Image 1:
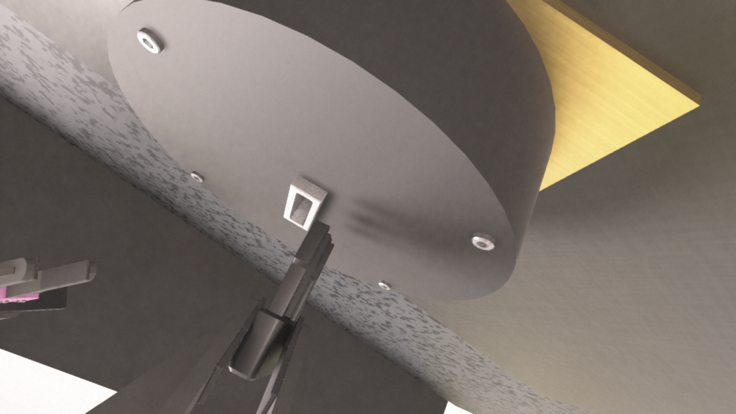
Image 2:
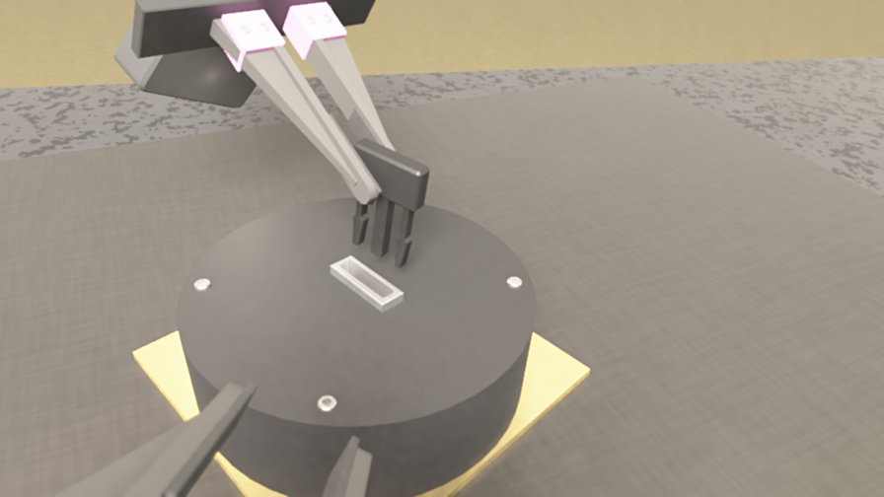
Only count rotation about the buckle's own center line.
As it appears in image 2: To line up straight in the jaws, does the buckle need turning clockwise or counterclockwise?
Clockwise

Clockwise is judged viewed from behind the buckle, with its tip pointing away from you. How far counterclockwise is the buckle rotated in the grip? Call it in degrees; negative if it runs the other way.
+13

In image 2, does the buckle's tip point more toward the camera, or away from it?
Away

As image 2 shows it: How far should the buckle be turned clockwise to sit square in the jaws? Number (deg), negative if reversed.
+13
